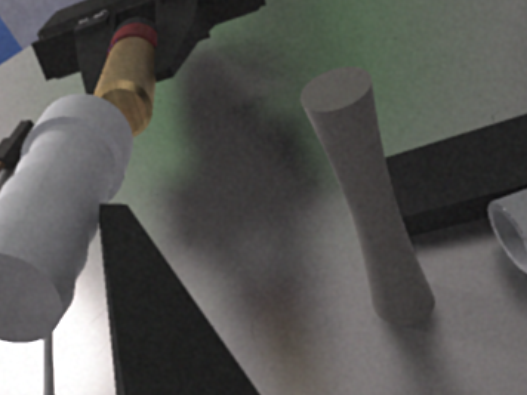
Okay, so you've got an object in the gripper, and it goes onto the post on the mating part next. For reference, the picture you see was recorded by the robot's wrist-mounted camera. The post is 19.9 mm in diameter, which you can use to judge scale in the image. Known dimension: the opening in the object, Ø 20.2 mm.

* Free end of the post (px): (120, 112)
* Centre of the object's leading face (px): (84, 139)
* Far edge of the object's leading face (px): (73, 179)
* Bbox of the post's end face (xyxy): [95, 88, 145, 135]
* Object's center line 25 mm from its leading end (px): (62, 185)
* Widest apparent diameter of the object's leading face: 97 px
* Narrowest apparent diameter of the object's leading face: 86 px
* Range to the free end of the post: 17.9 cm
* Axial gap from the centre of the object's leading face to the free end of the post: 29.2 mm
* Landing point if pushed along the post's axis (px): (98, 102)
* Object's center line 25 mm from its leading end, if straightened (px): (69, 183)
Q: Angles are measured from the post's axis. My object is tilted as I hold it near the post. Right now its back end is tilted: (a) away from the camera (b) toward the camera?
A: a
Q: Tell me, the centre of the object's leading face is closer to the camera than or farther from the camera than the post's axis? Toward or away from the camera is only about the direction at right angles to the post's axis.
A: Closer
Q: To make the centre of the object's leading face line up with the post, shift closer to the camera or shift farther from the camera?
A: Farther
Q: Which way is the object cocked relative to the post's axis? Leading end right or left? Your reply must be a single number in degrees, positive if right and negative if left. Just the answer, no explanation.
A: 4
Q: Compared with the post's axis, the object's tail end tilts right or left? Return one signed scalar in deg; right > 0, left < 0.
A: -4
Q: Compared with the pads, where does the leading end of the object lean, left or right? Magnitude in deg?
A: 14° right
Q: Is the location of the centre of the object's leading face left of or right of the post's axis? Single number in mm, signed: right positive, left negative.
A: -7.7
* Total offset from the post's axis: 7.8 mm
